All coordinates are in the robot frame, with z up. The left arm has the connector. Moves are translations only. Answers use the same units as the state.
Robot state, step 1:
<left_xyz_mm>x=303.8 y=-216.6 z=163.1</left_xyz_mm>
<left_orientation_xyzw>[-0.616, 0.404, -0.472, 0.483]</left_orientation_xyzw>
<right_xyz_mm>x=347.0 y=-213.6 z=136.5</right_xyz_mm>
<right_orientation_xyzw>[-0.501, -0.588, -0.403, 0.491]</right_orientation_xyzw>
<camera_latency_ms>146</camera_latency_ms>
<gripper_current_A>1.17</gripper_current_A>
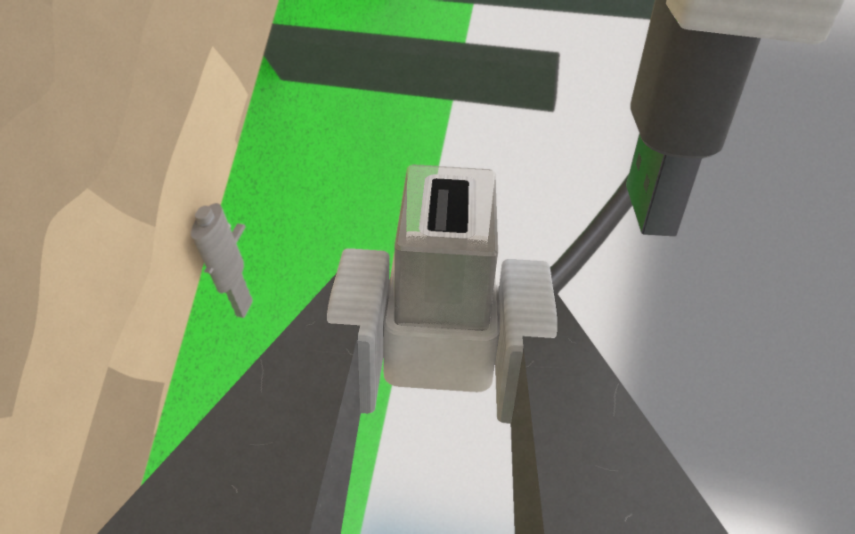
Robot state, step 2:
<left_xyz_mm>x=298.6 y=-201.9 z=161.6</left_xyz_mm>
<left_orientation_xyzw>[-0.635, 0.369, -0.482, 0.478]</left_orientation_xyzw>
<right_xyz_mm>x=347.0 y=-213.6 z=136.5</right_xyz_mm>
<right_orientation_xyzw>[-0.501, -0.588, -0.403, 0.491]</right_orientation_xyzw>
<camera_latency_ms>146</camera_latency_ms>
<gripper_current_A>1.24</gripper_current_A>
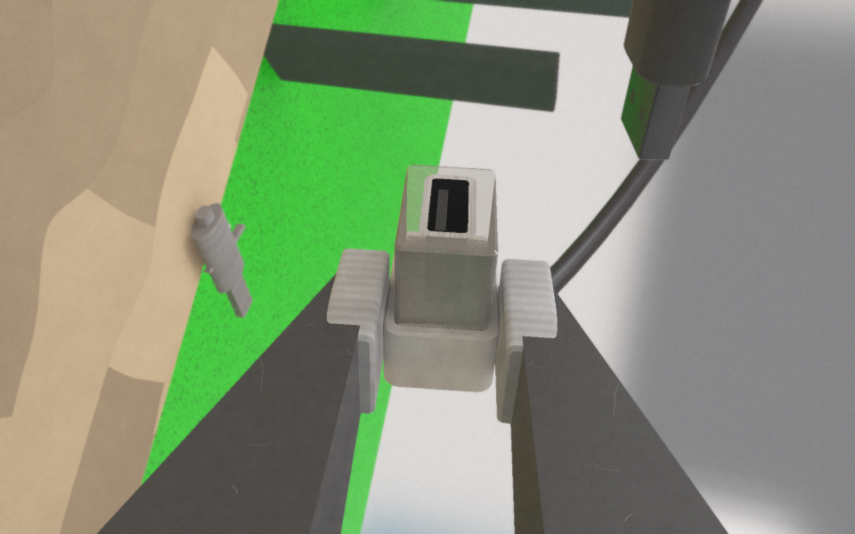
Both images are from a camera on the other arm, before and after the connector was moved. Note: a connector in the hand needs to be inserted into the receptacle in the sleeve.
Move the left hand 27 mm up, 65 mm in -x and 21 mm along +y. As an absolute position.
x=233.6 y=-180.9 z=188.6
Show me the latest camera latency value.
146 ms
